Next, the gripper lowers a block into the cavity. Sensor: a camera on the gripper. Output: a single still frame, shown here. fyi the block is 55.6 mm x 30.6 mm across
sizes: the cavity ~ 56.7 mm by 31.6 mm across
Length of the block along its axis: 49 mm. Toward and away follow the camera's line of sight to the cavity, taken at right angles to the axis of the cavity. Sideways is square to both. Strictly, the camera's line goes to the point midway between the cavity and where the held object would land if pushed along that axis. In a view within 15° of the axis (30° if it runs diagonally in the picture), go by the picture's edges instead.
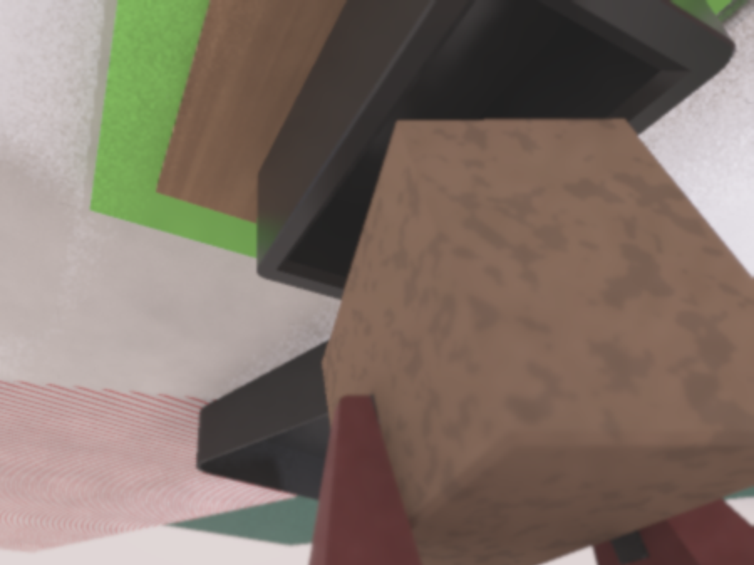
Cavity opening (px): (433, 194)
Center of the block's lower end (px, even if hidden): (430, 271)
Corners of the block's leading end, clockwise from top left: (400, 123), (611, 122), (448, 357), (325, 357)
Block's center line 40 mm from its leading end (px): (495, 470)
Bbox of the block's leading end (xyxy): [325, 122, 611, 357]
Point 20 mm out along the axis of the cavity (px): (450, 280)
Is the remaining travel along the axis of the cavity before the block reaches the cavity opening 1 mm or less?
No
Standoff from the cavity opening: 13.1 mm
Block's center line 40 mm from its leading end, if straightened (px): (467, 481)
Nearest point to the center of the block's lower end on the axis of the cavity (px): (444, 249)
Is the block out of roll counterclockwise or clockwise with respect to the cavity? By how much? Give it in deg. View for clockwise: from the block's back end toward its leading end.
Counterclockwise, 20°
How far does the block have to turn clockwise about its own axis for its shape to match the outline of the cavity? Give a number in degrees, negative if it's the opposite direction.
20
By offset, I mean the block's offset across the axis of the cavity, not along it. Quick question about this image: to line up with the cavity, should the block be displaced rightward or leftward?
It should be displaced rightward.
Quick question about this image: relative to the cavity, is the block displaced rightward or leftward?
It's displaced leftward.
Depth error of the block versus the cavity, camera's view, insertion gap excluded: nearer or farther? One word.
farther
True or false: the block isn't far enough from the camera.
False
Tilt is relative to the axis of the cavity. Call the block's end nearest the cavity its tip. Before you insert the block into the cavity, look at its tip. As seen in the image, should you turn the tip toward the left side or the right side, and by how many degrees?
The right side, 5 degrees
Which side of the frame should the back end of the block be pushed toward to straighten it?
Left
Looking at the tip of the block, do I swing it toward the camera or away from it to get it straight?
Toward
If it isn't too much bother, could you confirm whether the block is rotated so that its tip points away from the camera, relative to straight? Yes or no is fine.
Yes
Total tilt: 7°
